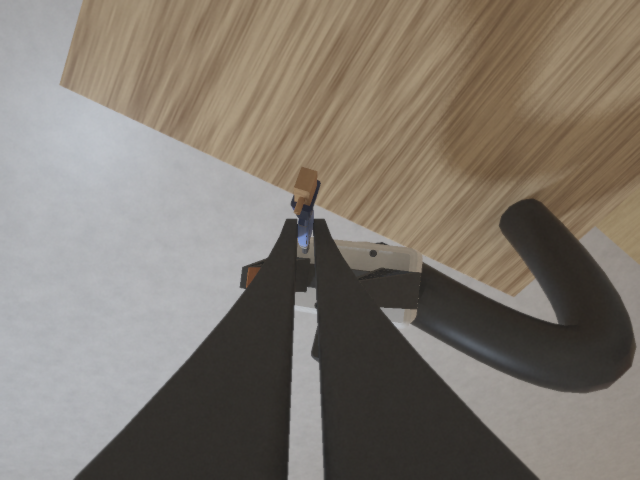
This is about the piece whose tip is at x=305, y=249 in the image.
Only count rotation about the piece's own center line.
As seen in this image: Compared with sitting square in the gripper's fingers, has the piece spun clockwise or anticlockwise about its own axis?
clockwise

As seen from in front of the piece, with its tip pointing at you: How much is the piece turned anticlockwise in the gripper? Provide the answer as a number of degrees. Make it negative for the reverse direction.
18
